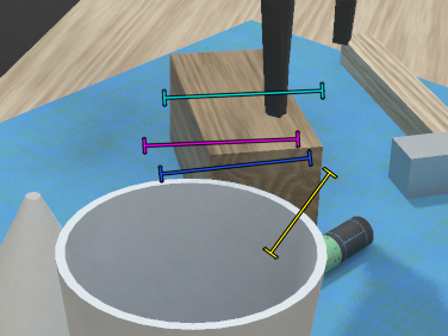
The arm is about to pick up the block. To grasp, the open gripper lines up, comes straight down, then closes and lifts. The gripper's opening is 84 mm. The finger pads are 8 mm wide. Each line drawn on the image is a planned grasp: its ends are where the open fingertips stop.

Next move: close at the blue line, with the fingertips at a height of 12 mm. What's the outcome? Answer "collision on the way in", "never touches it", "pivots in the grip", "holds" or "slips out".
holds
